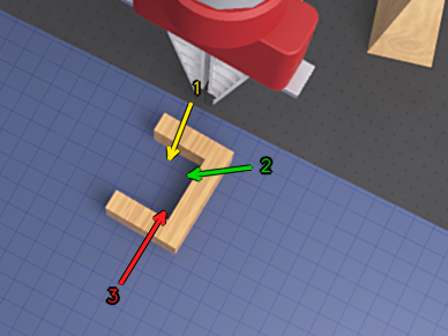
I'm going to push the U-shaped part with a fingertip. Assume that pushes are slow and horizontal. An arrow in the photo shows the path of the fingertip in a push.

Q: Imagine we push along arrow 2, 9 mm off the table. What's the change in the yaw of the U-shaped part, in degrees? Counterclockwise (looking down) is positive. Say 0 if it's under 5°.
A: 24
